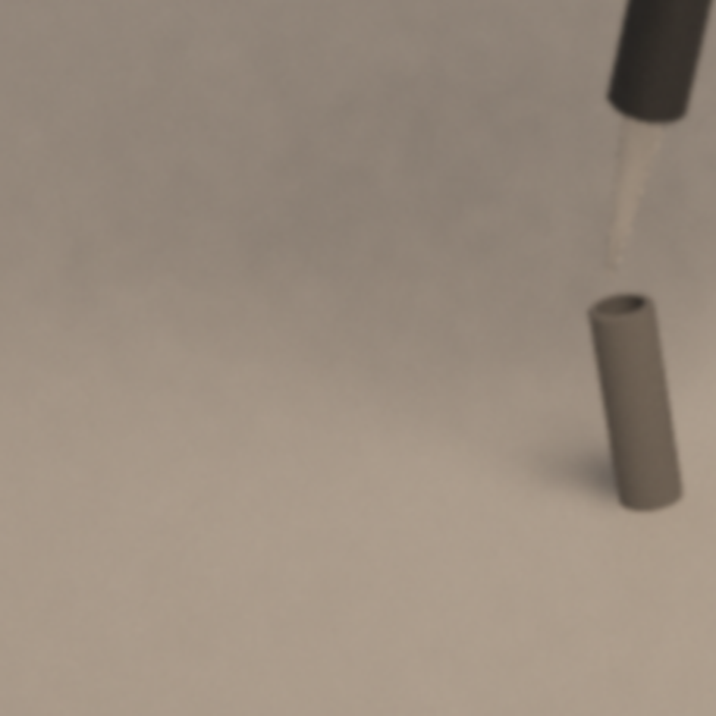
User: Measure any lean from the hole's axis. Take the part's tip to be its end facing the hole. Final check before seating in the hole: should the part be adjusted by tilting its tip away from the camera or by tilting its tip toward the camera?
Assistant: It should be adjusted by tilting its tip 3.7° toward the camera.

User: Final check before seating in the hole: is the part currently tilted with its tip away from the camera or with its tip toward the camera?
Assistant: It is tilted with its tip 3.7° away from the camera.

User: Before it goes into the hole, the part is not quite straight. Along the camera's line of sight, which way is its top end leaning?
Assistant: Toward the camera

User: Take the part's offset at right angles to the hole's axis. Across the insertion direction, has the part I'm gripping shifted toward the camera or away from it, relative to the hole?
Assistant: It has shifted away from the camera.

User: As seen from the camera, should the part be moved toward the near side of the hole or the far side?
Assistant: near

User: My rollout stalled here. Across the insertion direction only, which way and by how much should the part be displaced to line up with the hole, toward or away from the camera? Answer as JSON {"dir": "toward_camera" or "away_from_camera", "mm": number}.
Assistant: {"dir": "toward_camera", "mm": 7.2}

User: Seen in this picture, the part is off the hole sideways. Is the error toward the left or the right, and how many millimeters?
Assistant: Toward the left, 1.1 mm

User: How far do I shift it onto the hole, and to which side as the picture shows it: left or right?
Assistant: 1.1 mm to the right

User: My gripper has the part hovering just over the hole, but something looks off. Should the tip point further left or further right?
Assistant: Further right.
